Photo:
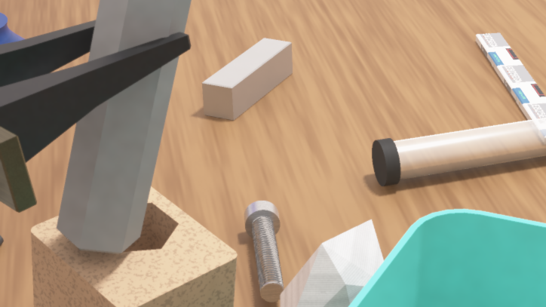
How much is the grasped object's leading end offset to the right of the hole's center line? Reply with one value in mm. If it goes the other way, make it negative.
-12
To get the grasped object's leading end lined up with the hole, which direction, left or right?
Right
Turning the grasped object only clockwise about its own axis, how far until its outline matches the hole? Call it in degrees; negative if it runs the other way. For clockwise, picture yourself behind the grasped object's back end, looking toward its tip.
-2.4
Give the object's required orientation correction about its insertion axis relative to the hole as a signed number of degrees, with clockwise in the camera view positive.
-2.4°
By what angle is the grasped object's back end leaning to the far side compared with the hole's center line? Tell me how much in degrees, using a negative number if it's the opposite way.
8.6
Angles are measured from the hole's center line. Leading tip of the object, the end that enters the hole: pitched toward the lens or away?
Toward the lens
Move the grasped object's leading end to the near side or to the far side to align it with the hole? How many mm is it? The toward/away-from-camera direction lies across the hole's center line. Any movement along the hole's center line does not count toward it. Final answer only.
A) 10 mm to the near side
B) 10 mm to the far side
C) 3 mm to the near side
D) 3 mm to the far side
B
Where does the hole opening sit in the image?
(134, 226)
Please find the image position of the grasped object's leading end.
(97, 235)
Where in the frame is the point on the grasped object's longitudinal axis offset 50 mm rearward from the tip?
(126, 98)
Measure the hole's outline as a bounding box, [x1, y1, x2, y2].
[90, 203, 176, 252]
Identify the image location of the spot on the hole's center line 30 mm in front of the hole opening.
(134, 153)
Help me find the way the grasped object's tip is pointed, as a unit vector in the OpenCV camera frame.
[-0.25, 0.91, 0.33]
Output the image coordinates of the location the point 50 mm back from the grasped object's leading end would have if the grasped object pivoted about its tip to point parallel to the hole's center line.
(97, 106)
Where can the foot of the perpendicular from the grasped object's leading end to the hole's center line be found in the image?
(134, 217)
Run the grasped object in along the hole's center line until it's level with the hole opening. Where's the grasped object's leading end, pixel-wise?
(98, 244)
